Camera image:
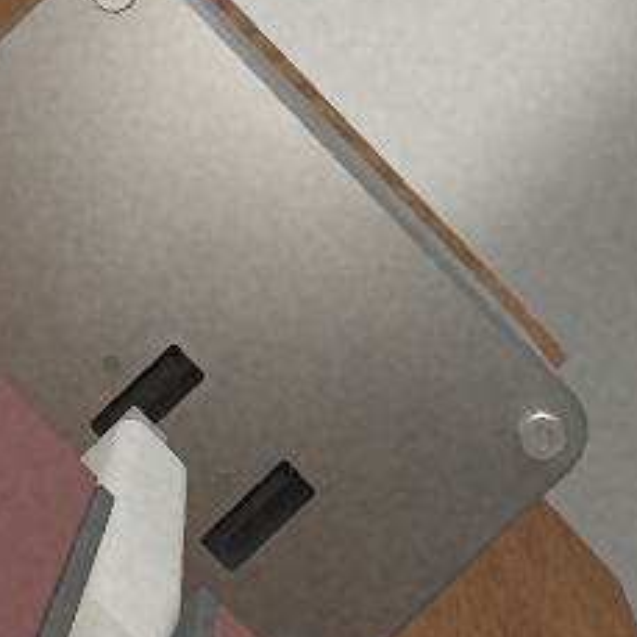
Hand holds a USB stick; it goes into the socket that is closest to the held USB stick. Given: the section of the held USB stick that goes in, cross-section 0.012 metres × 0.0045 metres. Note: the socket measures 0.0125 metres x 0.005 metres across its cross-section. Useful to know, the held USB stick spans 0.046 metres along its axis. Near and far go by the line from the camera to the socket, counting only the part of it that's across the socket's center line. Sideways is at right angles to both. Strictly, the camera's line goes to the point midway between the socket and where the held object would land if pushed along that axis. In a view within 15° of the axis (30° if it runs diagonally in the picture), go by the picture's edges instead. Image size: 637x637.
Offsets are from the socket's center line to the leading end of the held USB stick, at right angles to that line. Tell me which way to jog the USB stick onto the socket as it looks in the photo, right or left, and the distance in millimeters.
Right, 1.6 millimeters
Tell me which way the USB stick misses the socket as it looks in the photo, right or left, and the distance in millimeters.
Left, 1.6 millimeters
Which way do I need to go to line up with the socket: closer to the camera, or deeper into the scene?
Closer to the camera.
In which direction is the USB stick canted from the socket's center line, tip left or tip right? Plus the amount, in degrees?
Left, 2°
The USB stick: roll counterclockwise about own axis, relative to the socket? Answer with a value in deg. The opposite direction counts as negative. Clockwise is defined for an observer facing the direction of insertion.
+1
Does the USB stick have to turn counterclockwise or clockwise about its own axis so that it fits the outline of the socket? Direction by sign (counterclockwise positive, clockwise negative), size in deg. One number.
-1
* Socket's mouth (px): (147,400)
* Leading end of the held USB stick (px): (103,469)
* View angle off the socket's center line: 18°
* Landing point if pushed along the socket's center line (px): (128,406)
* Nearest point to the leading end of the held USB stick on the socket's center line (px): (125,461)
